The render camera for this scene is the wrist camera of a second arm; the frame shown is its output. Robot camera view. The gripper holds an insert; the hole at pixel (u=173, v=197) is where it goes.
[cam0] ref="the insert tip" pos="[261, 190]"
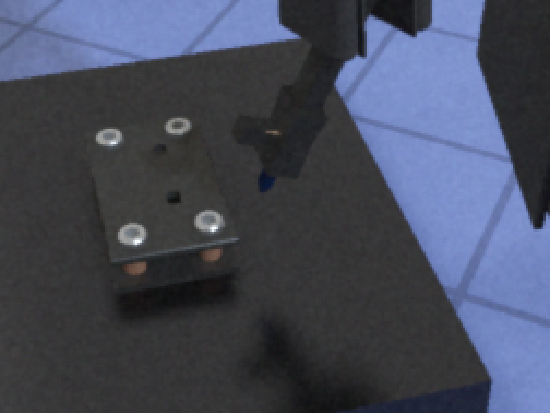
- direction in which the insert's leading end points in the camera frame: [-0.36, 0.80, 0.48]
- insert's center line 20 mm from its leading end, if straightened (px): [260, 115]
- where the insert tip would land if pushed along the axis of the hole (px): [261, 221]
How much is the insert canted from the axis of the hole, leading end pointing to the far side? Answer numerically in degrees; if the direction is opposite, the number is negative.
-2
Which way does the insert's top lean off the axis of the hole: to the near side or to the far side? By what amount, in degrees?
2° to the far side
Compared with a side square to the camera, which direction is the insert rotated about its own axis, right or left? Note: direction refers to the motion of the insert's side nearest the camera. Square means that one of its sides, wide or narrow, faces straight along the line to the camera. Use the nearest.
right
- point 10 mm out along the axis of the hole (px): [171, 163]
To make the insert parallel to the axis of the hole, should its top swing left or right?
left
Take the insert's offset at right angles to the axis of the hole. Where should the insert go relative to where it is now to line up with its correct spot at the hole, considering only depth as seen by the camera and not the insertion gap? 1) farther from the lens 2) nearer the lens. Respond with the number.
1
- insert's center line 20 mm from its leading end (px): [296, 118]
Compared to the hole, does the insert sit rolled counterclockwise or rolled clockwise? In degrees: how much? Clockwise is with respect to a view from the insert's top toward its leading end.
Can't tell exactly from this view: somewhere between 32° clockwise and 13° counterclockwise. A closer look or another angle would help.
